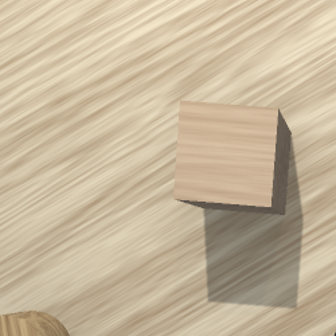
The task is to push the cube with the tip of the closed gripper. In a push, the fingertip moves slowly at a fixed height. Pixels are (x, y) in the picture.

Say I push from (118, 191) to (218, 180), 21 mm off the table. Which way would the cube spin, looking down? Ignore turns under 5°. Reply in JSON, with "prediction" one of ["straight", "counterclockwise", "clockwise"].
{"prediction": "counterclockwise"}
